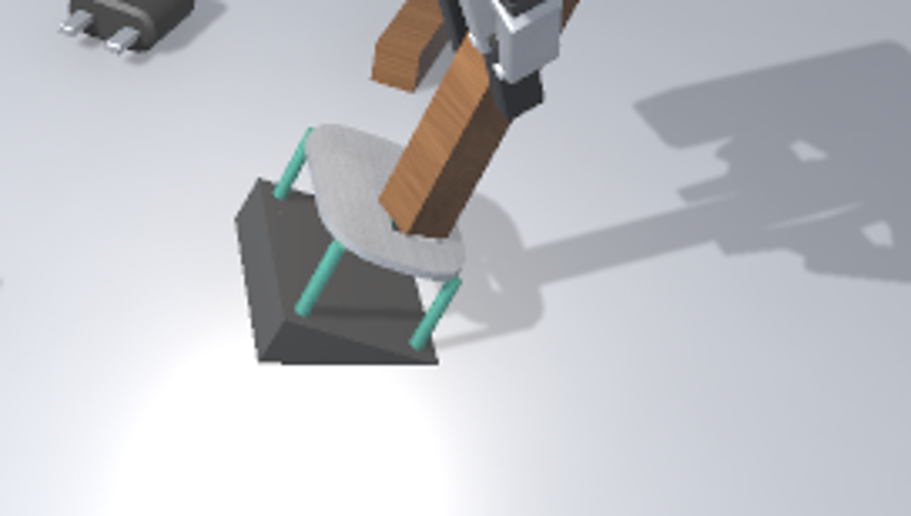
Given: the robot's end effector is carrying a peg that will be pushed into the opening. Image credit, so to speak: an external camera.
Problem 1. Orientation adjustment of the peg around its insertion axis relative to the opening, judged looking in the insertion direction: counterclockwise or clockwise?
clockwise

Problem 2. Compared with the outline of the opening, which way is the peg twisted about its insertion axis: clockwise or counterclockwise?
It's twisted counterclockwise.

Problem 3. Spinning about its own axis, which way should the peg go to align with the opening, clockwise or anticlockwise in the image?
It should go clockwise.
